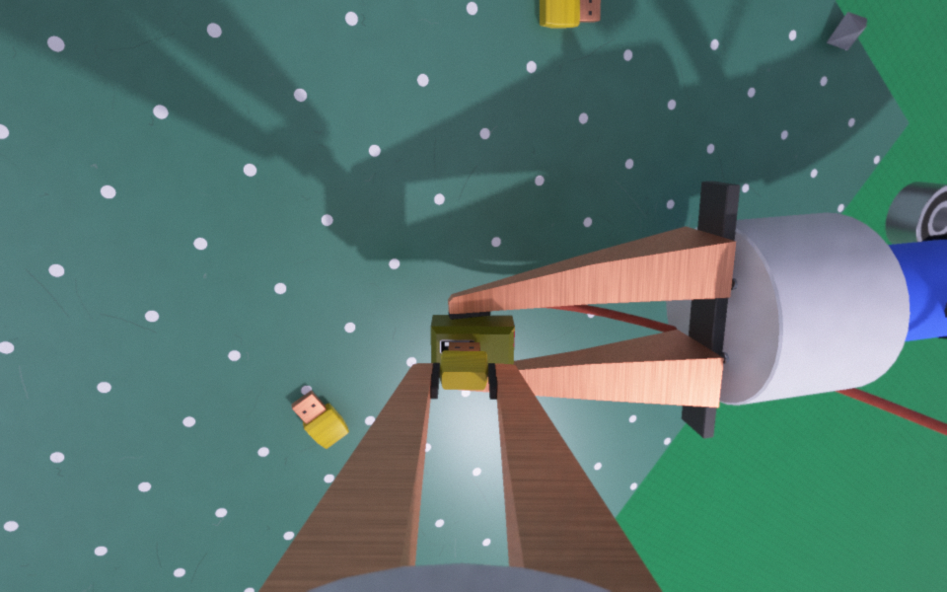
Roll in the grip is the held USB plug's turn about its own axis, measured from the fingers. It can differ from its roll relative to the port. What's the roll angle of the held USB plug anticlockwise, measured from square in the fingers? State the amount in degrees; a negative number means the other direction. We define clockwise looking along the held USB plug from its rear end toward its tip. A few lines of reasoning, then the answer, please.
Across its tip, its midline runs from (449, 347) to (479, 347)
Square in the fingers, that would run from (449, 347) to (479, 347)
So it's rolled about 0°
Final answer: 0

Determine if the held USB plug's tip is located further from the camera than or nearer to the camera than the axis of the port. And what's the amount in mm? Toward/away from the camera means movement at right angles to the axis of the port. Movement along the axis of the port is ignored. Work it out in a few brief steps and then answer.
Tip at (464, 347), port at (457, 347)
Gap along the axis ≈ 1.0 mm
Pushed straight in, it lands at (464, 346)
Its miss has a component of 0.7 px nearer to the camera
Scale that way ≈ 2.39 px/mm
Offset = 0.7 / 2.39 = 0.3 mm
Final answer: Nearer, 0.3 mm

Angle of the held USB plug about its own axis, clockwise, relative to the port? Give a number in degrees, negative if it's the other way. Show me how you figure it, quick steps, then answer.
Across its tip, its midline runs from (449, 347) to (479, 347)
Matched to the port, that would run from (449, 347) to (479, 347)
So it's rolled about 0°
Final answer: 0

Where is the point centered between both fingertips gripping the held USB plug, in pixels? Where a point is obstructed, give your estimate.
(464, 368)

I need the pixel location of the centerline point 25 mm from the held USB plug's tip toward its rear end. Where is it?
(463, 375)

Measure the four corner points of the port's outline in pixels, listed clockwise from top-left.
(441, 340), (473, 340), (473, 353), (441, 353)

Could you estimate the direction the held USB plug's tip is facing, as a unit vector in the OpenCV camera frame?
[0.00, -0.29, 0.96]

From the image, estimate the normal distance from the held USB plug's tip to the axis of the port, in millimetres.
2.8 mm
